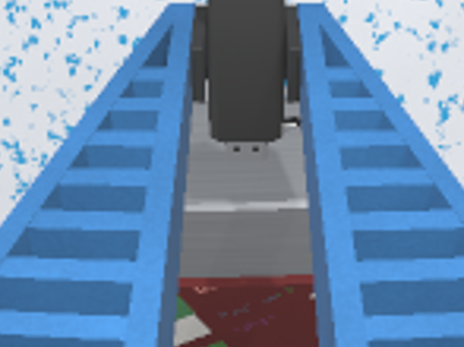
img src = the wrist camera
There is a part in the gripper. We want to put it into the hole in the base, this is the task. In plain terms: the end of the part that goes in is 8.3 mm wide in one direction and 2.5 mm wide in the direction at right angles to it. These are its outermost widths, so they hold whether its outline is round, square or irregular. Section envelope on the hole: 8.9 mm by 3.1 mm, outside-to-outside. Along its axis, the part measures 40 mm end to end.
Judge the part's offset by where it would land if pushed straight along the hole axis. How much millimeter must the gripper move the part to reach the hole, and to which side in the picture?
8 mm to the right

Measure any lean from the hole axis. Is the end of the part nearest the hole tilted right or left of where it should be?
left

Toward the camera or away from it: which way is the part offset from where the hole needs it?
Toward

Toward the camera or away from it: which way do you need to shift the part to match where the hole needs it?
Away

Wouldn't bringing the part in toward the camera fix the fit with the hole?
No

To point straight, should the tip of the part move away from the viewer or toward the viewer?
away
